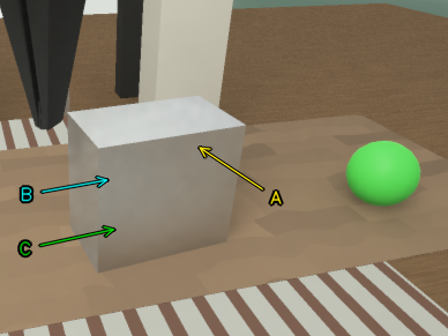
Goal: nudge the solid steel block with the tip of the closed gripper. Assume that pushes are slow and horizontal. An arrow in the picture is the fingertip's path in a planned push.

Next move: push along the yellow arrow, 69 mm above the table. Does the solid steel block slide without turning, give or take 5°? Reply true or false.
false
